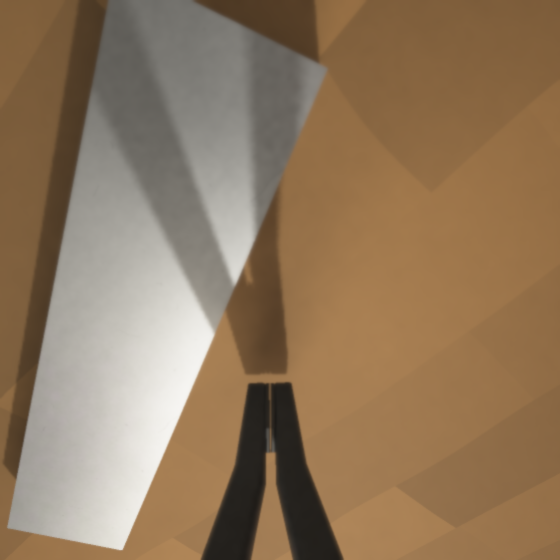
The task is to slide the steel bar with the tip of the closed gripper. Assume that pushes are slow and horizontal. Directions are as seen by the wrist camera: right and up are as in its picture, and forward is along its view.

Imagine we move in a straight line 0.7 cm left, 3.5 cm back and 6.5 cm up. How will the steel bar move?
It slides, and turns counterclockwise by about 10° (seen from above).

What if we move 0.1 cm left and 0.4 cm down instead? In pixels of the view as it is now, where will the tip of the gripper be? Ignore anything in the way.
[265, 408]

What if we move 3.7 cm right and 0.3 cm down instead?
[395, 406]

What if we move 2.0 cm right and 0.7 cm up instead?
[338, 370]

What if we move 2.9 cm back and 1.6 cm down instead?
[266, 502]

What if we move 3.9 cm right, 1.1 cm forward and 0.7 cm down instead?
[390, 406]
